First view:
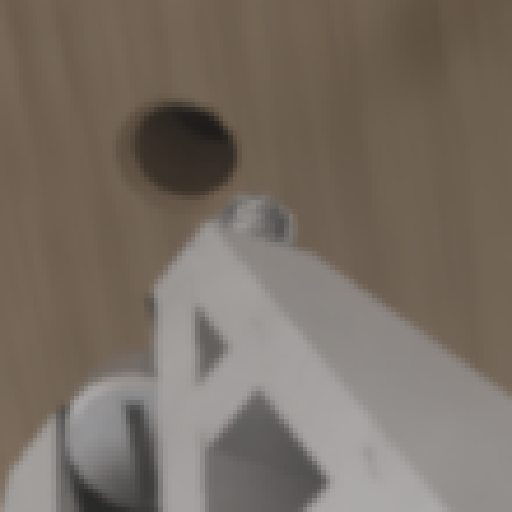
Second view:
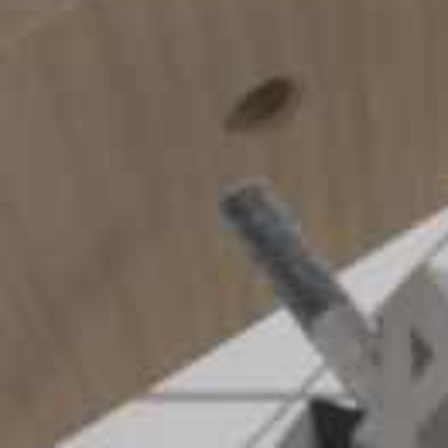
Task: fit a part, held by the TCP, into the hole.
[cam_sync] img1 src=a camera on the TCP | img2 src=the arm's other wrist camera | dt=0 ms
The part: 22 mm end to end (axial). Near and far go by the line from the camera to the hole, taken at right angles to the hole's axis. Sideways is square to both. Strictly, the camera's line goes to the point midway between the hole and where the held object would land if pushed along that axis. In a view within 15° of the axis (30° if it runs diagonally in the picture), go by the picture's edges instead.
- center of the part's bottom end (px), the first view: (258, 226)
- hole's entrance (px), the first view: (181, 156)
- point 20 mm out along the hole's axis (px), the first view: (73, 344)
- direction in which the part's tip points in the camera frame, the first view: [0.43, -0.49, 0.76]
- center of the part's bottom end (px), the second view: (238, 196)
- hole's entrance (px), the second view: (262, 112)
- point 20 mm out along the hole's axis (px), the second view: (429, 327)
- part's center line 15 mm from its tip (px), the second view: (363, 363)
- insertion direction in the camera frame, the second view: [-0.46, -0.74, 0.49]
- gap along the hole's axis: 5.3 mm
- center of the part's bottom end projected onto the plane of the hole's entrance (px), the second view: (196, 140)
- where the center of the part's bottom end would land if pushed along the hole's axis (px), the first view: (282, 178)
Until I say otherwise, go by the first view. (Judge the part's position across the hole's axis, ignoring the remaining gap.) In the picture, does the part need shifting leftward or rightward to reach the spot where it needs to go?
It needs shifting leftward.
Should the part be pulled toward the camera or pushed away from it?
pushed
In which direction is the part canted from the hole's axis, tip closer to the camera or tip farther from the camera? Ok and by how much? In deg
0°
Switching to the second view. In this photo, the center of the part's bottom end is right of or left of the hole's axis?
left
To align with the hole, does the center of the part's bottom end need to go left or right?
right
